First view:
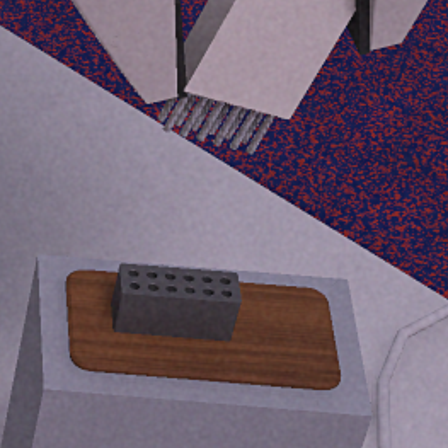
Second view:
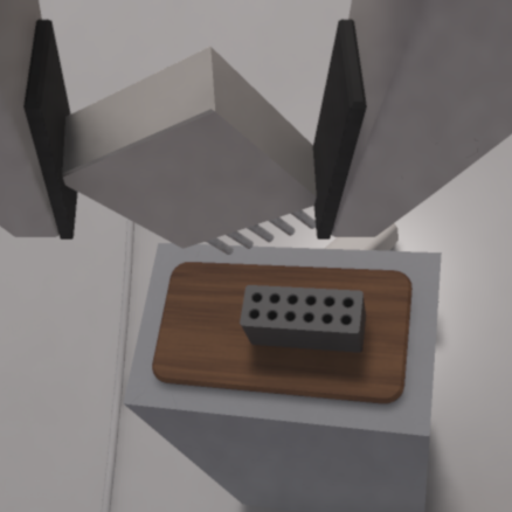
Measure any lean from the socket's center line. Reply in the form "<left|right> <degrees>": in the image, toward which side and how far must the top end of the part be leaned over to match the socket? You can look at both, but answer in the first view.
left 15
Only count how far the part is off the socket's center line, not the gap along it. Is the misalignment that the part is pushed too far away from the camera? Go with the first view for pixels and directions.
Yes
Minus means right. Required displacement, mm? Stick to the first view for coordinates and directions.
-2 mm
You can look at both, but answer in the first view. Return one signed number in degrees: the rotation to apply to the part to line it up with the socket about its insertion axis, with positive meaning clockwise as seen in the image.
11
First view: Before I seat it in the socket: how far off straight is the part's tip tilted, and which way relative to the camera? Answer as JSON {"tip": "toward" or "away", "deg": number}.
{"tip": "toward", "deg": 13}
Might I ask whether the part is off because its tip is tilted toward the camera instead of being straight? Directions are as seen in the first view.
Yes
